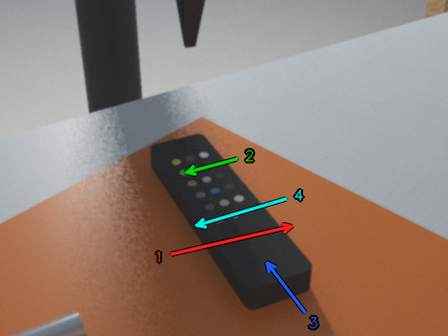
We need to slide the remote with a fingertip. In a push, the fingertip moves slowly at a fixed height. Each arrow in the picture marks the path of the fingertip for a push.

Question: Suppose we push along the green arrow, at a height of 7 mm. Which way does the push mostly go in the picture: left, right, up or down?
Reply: left

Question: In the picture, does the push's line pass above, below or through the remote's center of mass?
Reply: Above it

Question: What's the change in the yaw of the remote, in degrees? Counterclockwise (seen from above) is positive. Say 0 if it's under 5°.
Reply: 17
